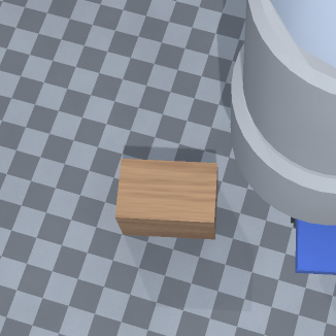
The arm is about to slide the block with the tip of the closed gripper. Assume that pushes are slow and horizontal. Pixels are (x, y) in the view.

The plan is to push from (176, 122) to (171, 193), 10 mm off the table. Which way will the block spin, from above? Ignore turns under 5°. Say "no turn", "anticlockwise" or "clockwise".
no turn
